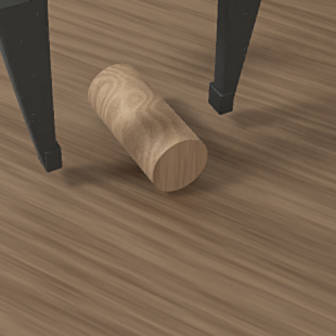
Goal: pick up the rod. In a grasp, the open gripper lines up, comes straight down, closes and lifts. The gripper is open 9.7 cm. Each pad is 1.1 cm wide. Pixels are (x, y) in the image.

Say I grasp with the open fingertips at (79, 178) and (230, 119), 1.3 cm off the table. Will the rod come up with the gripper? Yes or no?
Yes
